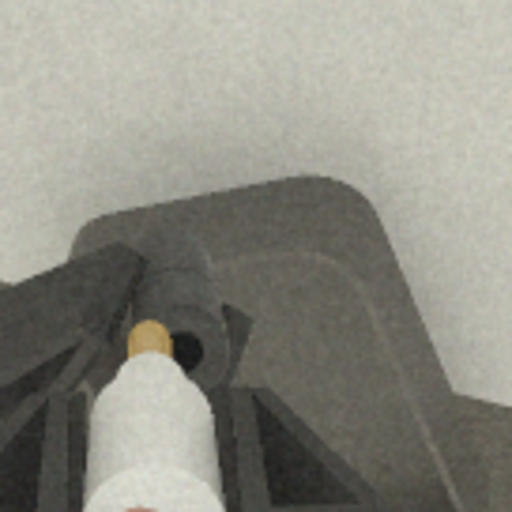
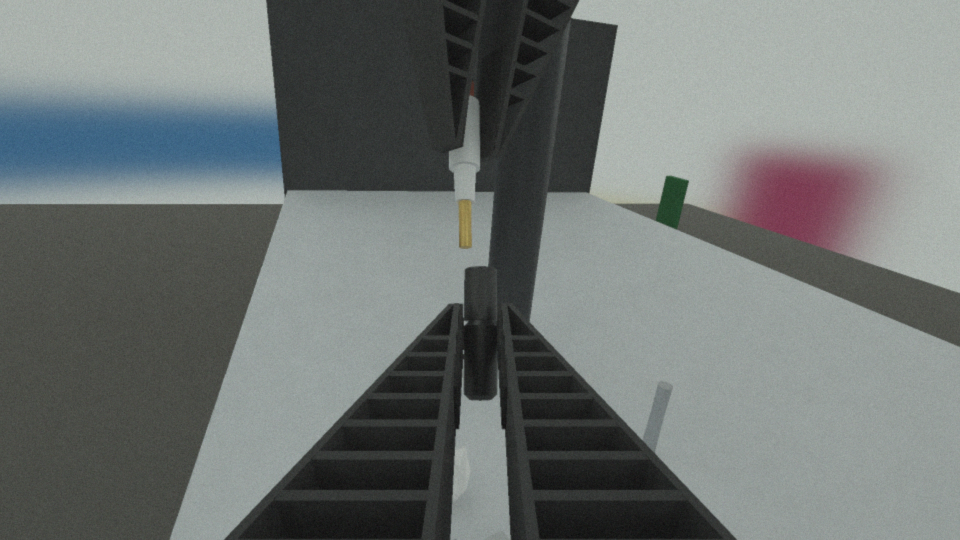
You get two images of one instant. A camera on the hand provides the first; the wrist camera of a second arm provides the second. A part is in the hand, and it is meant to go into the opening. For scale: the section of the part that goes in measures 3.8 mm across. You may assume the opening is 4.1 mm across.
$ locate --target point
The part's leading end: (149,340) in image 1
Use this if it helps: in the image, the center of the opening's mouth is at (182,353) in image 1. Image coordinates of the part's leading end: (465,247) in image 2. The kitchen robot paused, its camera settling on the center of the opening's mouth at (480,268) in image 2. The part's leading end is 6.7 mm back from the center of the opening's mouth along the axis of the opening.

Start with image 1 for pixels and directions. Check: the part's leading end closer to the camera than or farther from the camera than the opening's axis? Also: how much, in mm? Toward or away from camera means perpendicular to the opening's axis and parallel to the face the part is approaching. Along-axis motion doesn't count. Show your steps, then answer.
Image 1: leading end at (149,340), opening at (182,353)
Image 2: leading end at (465,247), opening at (480,268)
Let g be the gap along the axis, d the offset away from image 1's camera, and s the offset to the right in image 1
s ≈ -2.9 mm
In image 1 it looks -1.6 mm out along the axis: 0.29 g + 0.96 d + 0.03 s = -1.6
In image 2 it looks 6.4 mm out along the axis: 0.98 g + 0.16 d - 0.11 s = 6.4
Solving: g = 6.8 mm, d = -3.6 mm
=> 3.6 mm closer
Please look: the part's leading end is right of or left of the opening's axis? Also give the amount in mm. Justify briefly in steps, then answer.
Leading end at (149,340), opening at (182,353)
Gap along the axis ≈ 6.7 mm
Pushed straight in, it lands at (148,321)
Its miss has a component of 30.7 px left
Scale that way ≈ 10.43 px/mm
Offset = 30.7 / 10.43 = 2.9 mm
=> 2.9 mm left
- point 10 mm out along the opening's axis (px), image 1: (186,384)
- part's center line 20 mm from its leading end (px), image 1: (151,407)
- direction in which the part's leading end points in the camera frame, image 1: [-0.02, -0.26, 0.97]
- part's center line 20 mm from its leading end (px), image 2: (464,183)
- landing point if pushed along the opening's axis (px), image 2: (465,269)
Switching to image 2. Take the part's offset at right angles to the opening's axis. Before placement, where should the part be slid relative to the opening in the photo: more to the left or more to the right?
It should be slid more to the right.
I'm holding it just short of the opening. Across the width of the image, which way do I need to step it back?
To the right.
